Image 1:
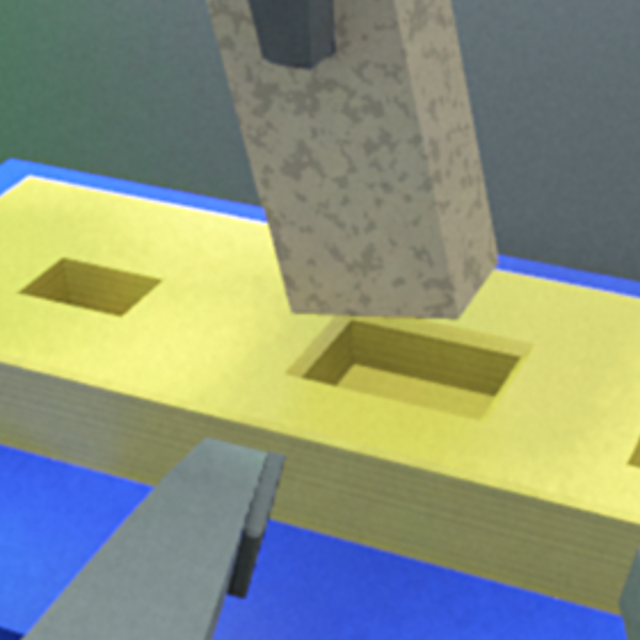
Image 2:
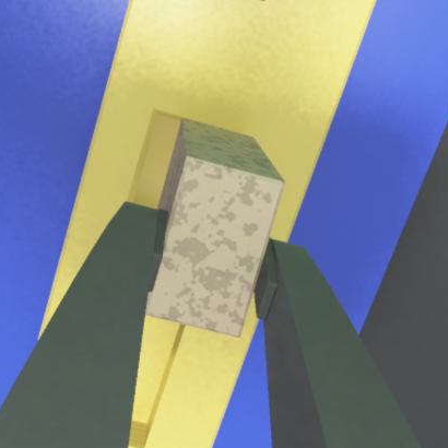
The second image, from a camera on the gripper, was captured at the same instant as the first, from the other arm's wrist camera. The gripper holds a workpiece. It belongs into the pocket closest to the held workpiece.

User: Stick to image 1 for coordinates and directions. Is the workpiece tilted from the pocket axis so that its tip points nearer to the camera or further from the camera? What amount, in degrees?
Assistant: 4 degrees nearer

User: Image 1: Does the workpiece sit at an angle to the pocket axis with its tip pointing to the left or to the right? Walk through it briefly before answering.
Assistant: Tip at (396, 290)
30 mm back along its center line: (361, 138)
If it were straight, that would be at (390, 140)
The difference has a component of 29.6 px to the left
At about 5.89 px/mm, that's 29.6 / 5.89 = 5.0 mm
Its rear end leans asin(5.0 / 30) = 10° that way, so its tip points to the right
So: right

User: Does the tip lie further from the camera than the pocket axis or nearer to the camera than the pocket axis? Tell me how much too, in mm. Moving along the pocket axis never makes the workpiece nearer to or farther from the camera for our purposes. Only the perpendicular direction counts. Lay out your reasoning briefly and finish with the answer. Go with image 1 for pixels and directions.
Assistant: Image 1: tip at (396, 290), pocket at (411, 358)
Image 2: tip at (201, 184), pocket at (178, 182)
Let g be the gap along the axis, d the offset away from image 1's camera, and s the offset to the right in image 1
s ≈ -2.4 mm
In image 1 it looks 12.4 mm out along the axis: 0.83 g + 0.56 d = 12.4
In image 2 it looks 6.4 mm across the axis (right is positive): 0.97 d + 0.25 s = 6.4
Solving: g = 10.1 mm, d = 7.2 mm
So: 7.2 mm further

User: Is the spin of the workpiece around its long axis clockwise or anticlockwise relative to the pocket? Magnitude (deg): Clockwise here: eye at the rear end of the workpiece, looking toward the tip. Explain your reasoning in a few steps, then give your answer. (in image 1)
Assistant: Across its tip, its midline runs from (319, 288) to (476, 293)
Matched to the pocket, that would run from (320, 288) to (476, 293)
So it's rolled about 1° anticlockwise
So: 1 degree anticlockwise

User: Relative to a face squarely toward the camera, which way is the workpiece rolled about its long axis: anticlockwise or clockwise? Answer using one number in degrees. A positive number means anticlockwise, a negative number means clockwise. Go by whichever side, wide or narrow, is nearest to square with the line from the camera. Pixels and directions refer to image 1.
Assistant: -29
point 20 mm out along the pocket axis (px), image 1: (408, 263)
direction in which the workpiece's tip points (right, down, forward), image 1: [0.18, 0.86, 0.47]
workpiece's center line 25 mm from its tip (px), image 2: (205, 206)
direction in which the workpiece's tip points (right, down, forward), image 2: [-0.05, -0.13, 0.99]
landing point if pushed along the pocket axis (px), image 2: (201, 171)
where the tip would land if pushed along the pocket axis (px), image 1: (397, 337)
